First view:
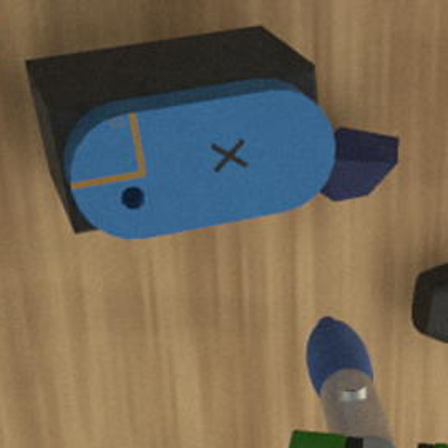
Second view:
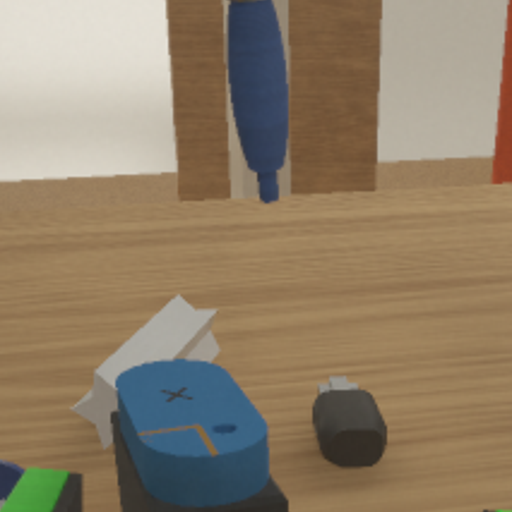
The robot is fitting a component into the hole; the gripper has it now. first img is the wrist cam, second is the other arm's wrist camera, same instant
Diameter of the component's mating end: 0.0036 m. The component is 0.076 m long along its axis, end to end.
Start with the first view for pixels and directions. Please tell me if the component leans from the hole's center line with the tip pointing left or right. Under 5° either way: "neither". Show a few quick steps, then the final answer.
Tip at (327, 326)
30 mm back along its center line: (346, 388)
If it were straight, that would be at (390, 406)
The difference has a component of 42.2 px left
At about 6.61 px/mm, that's 42.2 / 6.61 = 6.4 mm
Its tail end leans asin(6.4 / 30) = 12° that way, so its tip points right
Final answer: right
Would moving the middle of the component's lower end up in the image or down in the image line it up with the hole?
up
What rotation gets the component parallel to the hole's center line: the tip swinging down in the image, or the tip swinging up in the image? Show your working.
Tip at (327, 326)
30 mm back along its center line: (346, 388)
If it were straight, that would be at (390, 406)
The difference has a component of 22.3 px up in the image
At about 6.13 px/mm, that's 22.3 / 6.13 = 3.6 mm
Its tail end leans asin(3.6 / 30) = 7° that way, so its tip points down in the image
Final answer: up
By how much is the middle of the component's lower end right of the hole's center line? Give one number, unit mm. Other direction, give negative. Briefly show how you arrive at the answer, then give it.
Tip at (327, 326), hole at (133, 198)
Gap along the axis ≈ 32.4 mm
Pushed straight in, it lands at (274, 258)
Its miss has a component of 135.8 px right
Scale that way ≈ 5.47 px/mm
Offset = 135.8 / 5.47 = 24.8 mm
Final answer: 24.8
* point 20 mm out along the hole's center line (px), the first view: (155, 236)
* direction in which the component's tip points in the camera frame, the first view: [-0.13, -0.43, 0.89]
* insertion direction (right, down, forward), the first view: [-0.34, -0.51, 0.79]
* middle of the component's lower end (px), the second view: (269, 198)
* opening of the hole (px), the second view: (224, 428)
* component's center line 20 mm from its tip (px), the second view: (258, 80)
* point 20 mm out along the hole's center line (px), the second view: (218, 313)
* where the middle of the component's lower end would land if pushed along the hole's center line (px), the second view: (273, 371)
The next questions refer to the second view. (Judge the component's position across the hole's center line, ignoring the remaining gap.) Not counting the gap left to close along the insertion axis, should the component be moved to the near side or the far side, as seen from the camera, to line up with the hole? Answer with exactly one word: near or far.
near
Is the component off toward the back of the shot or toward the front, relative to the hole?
Toward the back
